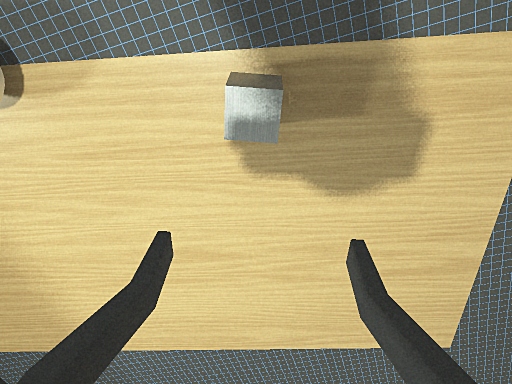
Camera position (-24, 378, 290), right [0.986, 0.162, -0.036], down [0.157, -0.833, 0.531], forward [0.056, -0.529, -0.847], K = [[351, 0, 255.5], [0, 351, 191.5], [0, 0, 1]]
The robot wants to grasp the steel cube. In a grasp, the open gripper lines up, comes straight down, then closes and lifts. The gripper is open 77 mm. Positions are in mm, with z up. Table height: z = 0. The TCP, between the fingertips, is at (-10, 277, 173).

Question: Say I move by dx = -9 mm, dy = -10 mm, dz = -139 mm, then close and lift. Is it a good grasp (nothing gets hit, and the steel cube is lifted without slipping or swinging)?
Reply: Yes

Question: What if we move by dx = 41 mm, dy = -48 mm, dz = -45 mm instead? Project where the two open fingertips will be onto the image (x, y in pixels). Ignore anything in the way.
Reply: (251, 263) and (375, 269)

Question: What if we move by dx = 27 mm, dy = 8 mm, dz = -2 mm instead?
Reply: (236, 235) and (414, 242)

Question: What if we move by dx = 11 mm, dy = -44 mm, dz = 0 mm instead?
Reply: (190, 313) and (342, 320)

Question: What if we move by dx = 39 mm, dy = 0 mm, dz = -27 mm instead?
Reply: (262, 220) and (413, 227)

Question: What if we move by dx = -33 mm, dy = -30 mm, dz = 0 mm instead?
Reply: (100, 280) and (261, 287)

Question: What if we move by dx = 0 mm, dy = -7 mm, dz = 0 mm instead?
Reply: (171, 255) and (343, 262)

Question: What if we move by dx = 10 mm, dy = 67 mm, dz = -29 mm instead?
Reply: (218, 77) and (407, 84)
